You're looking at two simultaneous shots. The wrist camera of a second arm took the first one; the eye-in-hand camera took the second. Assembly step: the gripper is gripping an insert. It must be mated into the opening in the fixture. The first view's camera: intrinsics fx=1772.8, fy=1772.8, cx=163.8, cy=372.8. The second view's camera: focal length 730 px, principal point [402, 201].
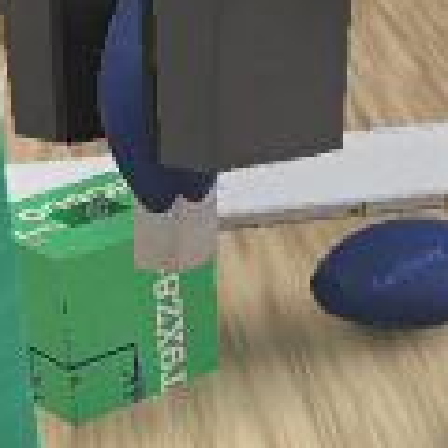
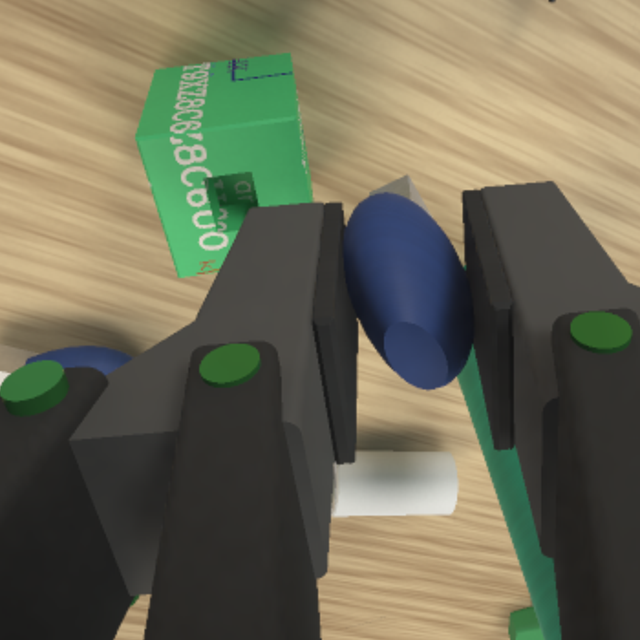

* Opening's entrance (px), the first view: [88, 211]
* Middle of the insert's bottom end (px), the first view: [177, 262]
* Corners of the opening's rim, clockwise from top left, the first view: [43, 214], [102, 195], [132, 208], [73, 227]
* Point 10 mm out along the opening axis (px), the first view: [81, 133]
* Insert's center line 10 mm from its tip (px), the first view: [174, 174]
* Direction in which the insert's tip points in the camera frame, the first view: [0.04, 0.95, 0.29]
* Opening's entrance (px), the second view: [234, 203]
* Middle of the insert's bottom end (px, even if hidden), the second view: [402, 206]
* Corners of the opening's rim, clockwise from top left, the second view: [202, 178], [251, 171], [263, 226], [217, 233]
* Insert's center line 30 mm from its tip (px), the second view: [414, 342]
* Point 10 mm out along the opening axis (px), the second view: [231, 247]
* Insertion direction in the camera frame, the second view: [-0.16, -0.54, 0.83]
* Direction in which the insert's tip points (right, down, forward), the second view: [-0.04, -0.46, 0.89]
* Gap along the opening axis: 0.9 mm
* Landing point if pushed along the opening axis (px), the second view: [401, 202]
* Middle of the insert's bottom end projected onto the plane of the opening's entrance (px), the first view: [178, 270]
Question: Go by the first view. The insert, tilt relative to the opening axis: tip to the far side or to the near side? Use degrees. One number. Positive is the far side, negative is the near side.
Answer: -8.9
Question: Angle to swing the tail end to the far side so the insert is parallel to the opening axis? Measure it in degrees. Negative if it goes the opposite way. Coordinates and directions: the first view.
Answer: -8.9
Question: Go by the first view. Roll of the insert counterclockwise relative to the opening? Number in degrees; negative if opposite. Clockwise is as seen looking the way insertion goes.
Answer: 22.6
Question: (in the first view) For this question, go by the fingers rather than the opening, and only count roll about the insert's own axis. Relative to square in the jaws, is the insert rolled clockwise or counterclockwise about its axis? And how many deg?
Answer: Counterclockwise, 22.6°
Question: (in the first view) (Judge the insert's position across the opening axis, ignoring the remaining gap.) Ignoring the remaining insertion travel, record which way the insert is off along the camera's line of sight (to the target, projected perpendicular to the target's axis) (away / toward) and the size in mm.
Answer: Toward, 20.6 mm
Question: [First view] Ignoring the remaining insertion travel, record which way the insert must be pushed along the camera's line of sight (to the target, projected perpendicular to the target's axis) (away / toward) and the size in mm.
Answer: Away, 20.6 mm
